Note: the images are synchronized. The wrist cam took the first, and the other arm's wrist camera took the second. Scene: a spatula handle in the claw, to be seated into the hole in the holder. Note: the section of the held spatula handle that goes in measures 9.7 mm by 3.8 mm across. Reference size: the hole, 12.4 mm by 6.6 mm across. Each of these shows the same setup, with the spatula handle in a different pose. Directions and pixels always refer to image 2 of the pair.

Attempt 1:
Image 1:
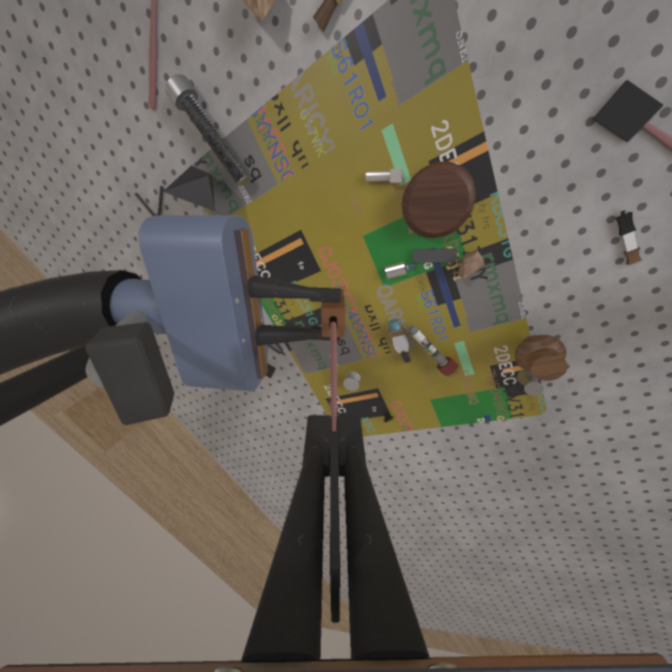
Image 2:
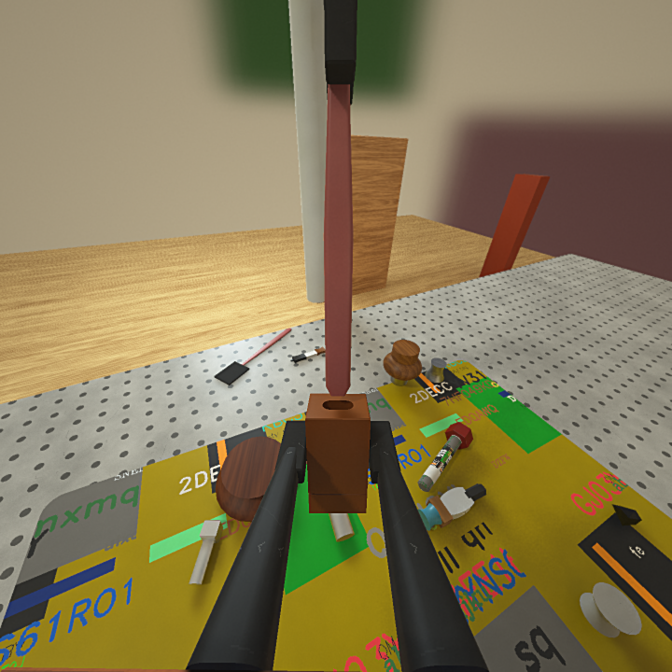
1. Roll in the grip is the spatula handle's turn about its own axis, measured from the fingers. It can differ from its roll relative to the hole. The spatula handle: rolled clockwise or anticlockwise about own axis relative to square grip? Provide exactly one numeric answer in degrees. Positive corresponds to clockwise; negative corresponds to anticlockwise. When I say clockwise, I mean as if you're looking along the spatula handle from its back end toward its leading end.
0.0
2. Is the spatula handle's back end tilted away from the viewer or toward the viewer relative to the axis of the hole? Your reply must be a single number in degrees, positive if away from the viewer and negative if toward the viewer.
0.0
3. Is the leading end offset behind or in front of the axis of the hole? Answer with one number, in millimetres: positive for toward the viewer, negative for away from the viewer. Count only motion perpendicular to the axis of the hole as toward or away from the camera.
0
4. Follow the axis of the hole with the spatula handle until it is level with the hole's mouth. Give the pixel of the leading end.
[337, 404]
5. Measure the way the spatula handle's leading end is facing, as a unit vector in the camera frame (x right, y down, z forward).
[0.00, 0.95, 0.32]

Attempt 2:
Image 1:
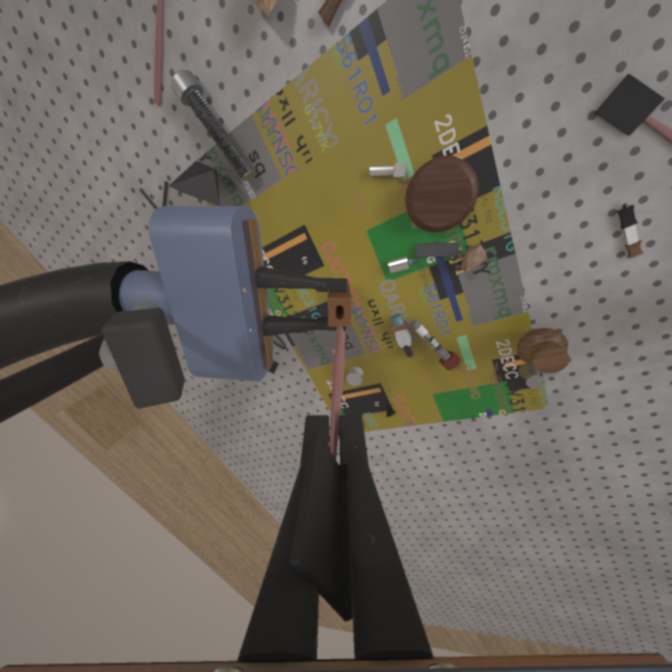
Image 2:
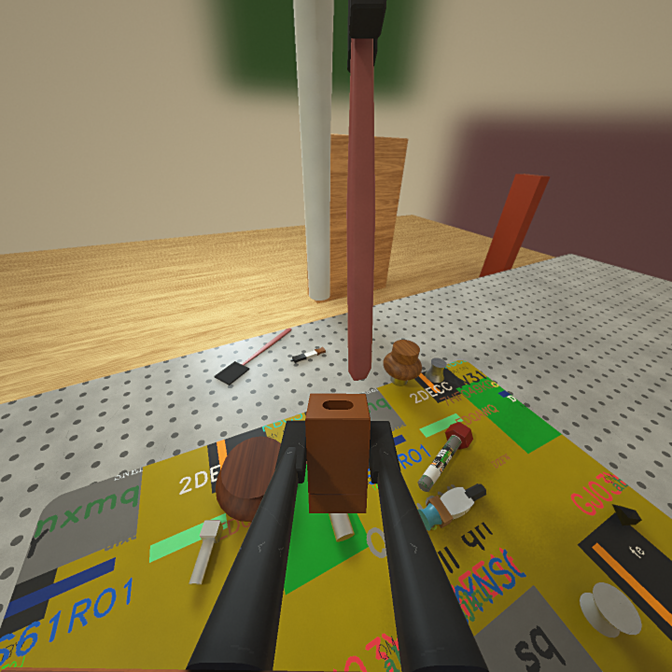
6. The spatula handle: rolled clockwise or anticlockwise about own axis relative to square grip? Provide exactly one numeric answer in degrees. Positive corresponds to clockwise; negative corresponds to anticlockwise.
-24.4
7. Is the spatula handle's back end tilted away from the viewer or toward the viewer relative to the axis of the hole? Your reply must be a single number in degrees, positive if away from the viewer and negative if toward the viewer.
-3.3
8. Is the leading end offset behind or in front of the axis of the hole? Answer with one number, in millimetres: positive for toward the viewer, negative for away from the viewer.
-1
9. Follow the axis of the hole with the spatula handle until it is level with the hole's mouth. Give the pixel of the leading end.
[359, 403]
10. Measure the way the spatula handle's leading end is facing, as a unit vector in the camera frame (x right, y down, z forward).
[0.03, 0.93, 0.37]

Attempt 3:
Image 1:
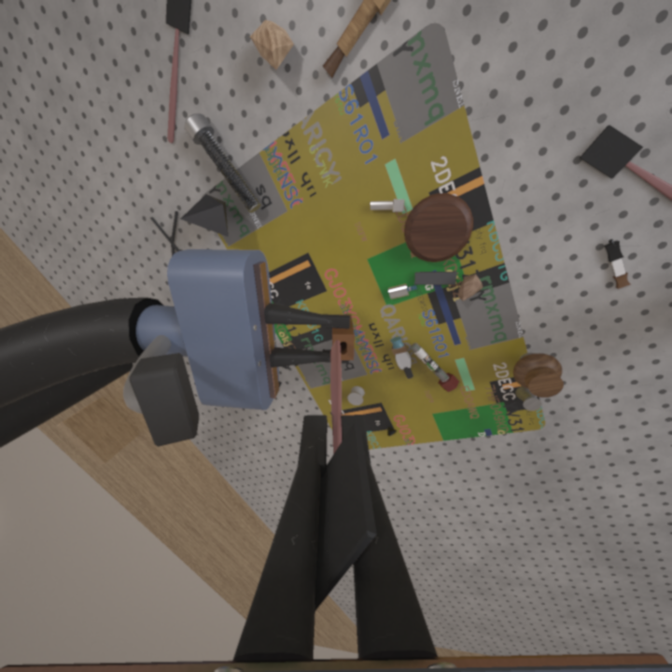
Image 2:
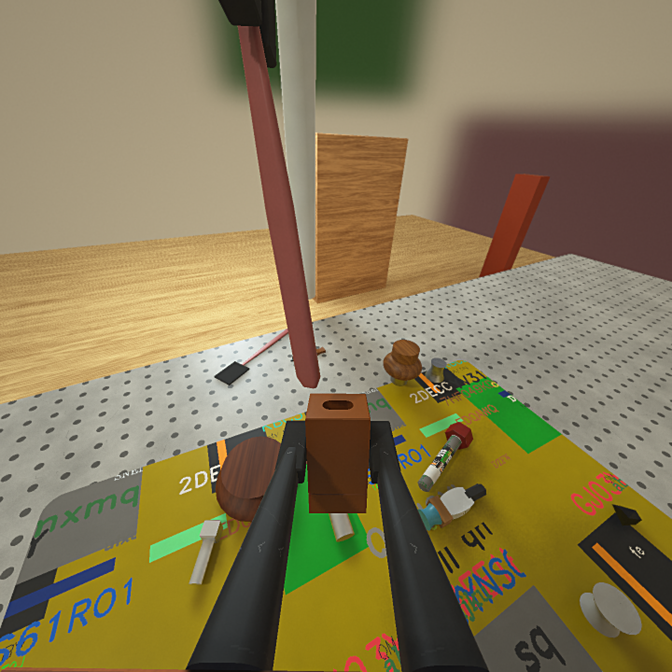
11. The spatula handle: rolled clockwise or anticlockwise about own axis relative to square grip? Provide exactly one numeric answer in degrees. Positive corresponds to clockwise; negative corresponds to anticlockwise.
+28.1
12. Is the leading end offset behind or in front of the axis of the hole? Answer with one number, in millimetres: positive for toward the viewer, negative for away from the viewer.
+6
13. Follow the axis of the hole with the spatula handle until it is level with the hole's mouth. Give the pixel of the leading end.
[310, 414]
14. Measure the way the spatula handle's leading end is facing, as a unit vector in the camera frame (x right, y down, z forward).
[0.12, 0.94, 0.32]

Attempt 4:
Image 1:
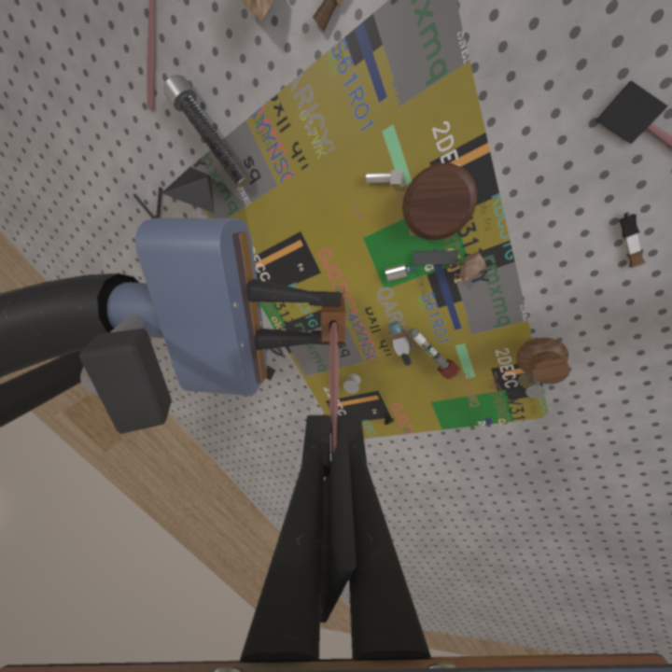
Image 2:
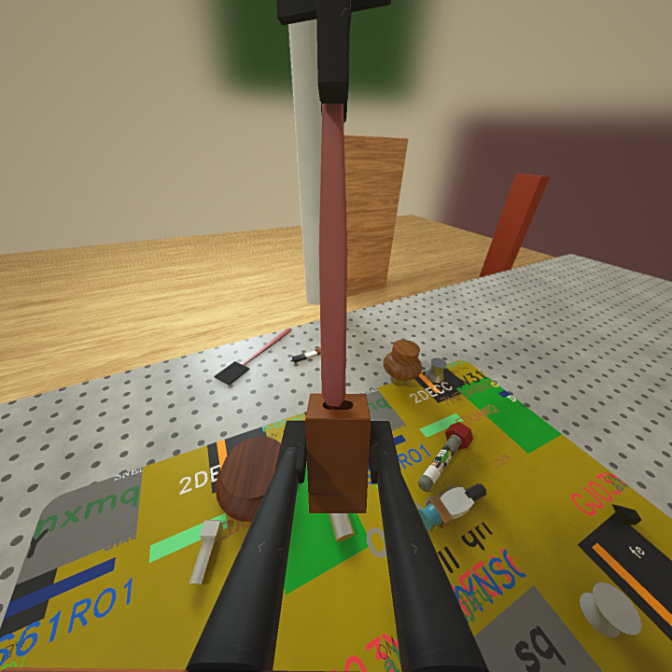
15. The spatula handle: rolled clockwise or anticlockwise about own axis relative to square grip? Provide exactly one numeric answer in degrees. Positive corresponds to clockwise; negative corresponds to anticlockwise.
+13.4
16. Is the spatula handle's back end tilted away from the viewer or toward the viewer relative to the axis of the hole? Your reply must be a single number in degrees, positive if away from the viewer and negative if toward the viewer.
0.0
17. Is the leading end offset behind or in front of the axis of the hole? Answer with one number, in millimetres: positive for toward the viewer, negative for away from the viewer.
0
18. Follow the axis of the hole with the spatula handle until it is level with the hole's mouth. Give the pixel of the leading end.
[333, 404]
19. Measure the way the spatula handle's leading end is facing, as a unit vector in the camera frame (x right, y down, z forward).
[0.00, 0.95, 0.32]
